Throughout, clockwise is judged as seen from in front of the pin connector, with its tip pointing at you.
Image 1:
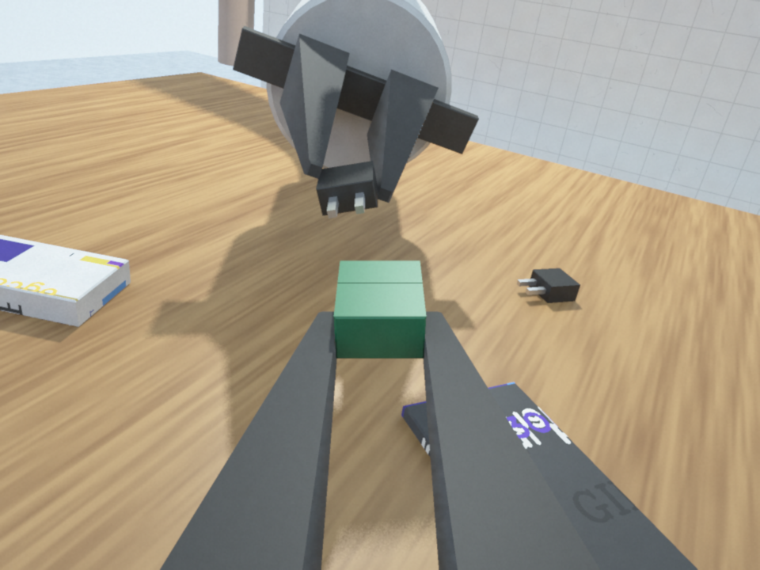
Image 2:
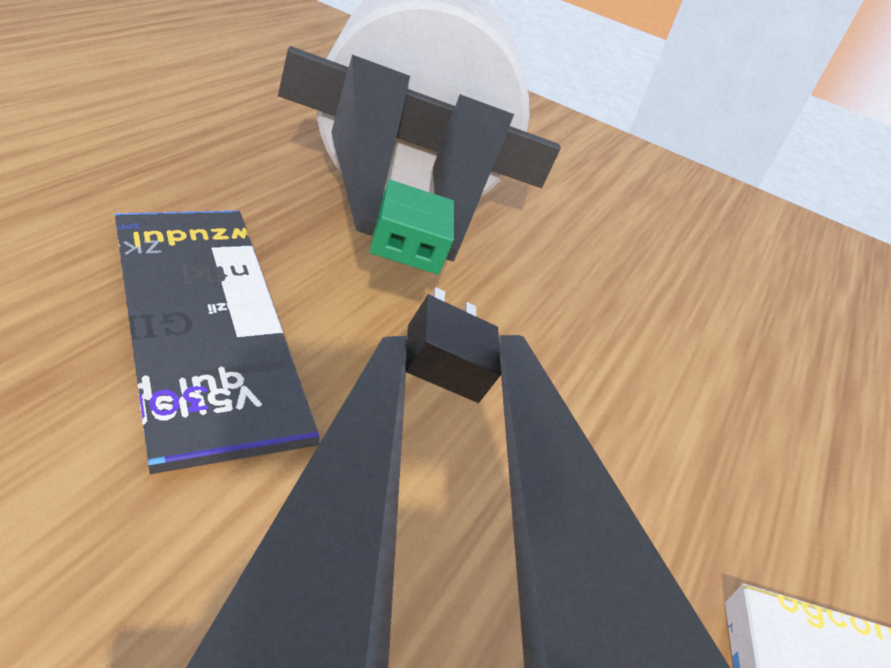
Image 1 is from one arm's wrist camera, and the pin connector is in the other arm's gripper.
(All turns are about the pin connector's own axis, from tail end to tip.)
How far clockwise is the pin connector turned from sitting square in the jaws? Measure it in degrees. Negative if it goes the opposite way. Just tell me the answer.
-30
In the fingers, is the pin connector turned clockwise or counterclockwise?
Counterclockwise
